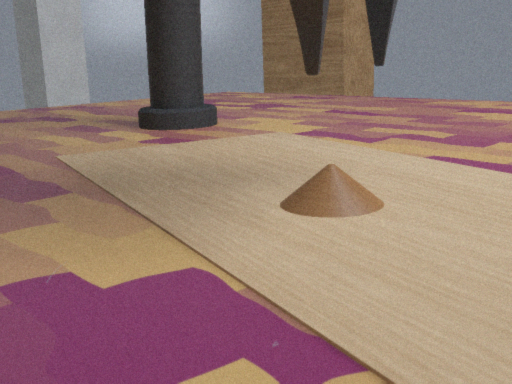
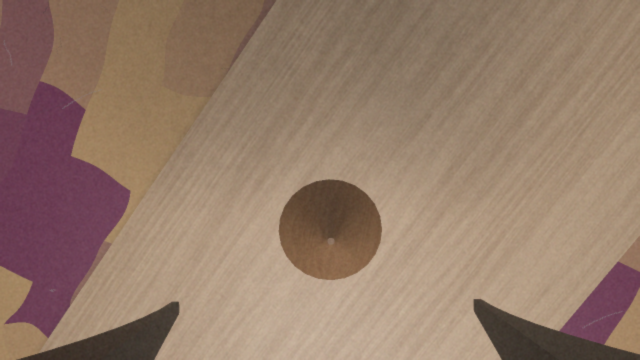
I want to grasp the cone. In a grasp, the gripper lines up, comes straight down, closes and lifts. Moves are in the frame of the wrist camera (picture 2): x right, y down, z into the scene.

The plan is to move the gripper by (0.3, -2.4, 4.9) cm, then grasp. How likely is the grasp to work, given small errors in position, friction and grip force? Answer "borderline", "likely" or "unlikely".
unlikely

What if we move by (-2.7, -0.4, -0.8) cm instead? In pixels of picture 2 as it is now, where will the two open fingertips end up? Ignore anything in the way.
(94, 301) and (403, 298)

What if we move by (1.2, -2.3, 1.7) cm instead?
(223, 238) and (489, 235)
